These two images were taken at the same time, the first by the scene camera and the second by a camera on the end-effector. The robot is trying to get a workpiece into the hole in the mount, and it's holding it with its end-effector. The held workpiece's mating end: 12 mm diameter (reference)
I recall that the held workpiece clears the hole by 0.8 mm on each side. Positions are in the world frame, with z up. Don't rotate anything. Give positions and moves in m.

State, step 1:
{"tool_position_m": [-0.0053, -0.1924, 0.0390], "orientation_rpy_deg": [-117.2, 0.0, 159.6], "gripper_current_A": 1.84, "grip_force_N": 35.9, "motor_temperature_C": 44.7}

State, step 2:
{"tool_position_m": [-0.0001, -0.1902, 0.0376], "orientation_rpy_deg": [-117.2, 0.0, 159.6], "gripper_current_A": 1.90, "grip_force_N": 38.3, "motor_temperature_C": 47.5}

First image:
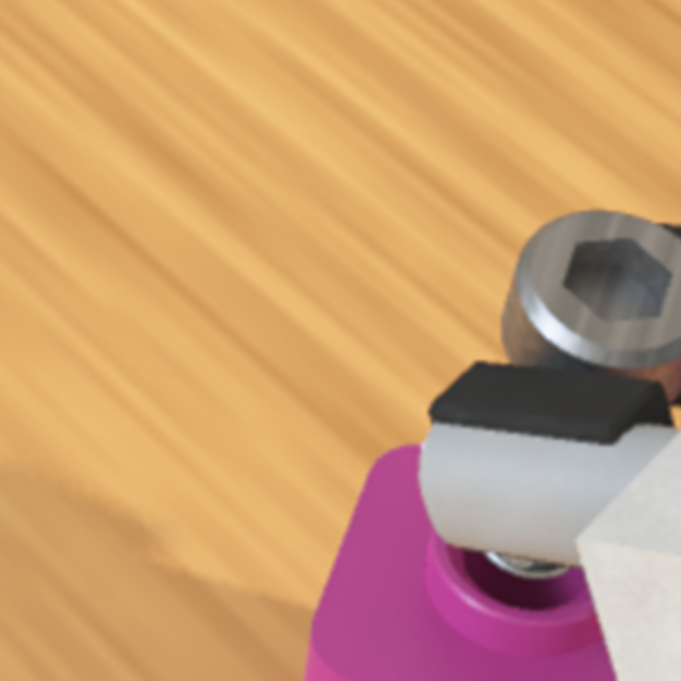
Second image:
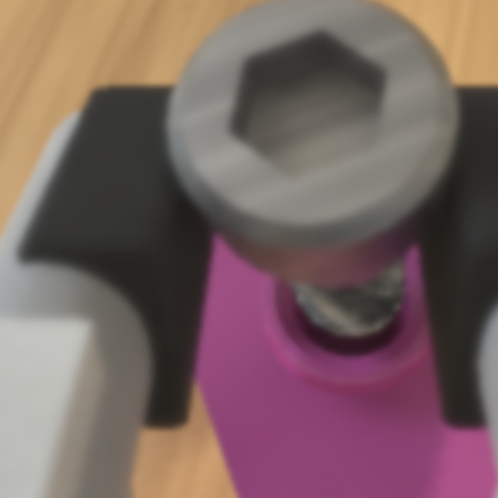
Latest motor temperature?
47.5 C
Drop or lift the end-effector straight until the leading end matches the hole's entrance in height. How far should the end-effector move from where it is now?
[0.0000, 0.0000, -0.0022]
